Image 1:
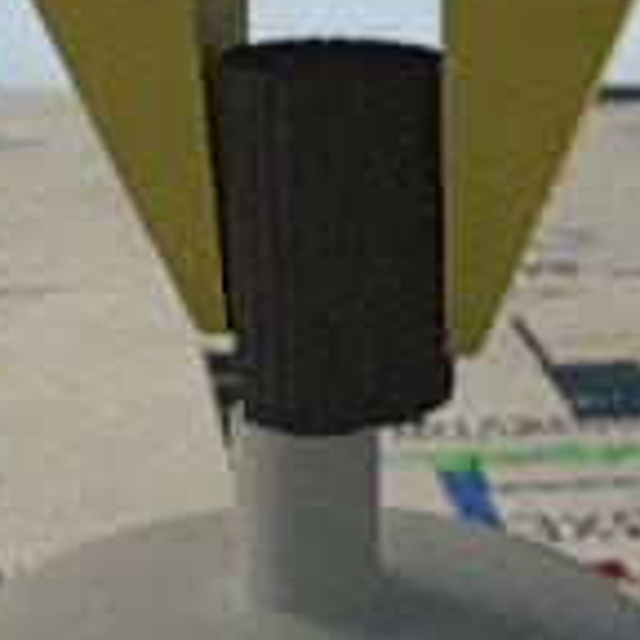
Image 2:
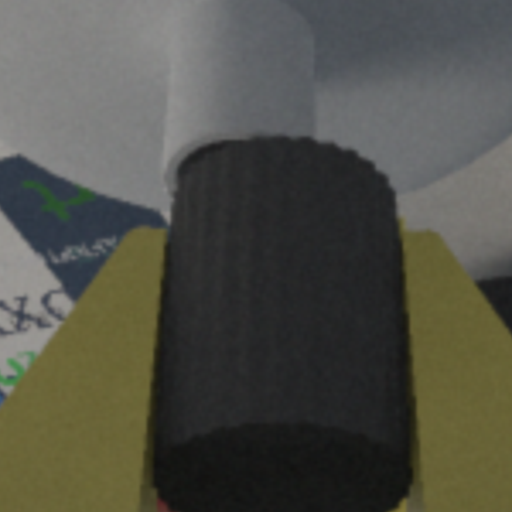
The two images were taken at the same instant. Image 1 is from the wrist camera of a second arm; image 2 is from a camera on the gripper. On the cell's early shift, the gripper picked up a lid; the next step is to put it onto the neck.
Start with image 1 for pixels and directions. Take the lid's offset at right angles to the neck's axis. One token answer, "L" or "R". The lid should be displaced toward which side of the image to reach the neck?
L
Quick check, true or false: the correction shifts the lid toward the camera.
False
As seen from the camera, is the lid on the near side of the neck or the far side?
near
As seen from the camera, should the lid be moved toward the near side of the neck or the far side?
far
